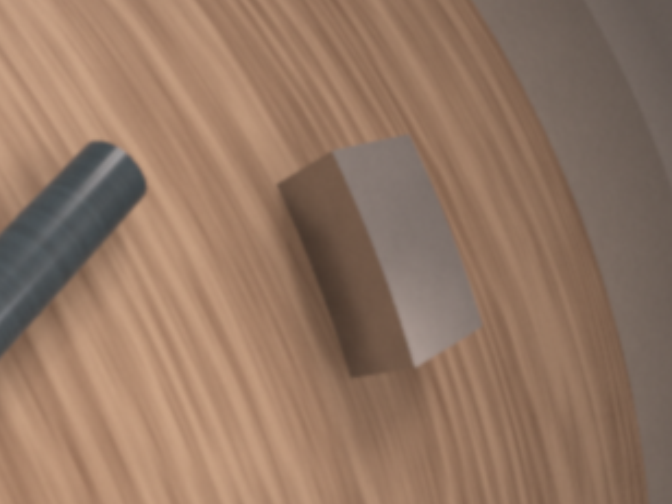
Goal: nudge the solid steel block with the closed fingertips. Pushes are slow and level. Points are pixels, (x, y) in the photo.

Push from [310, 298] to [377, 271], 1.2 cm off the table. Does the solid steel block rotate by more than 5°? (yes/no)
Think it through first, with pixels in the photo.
In the photo, it goes mostly right.
The center of mass is at [385, 253]. Projected to the push's height, it's at [373, 258].
The push's line passes below the center of mass.
Pushing right, below the center of mass, turns it counterclockwise.
Answer: yes
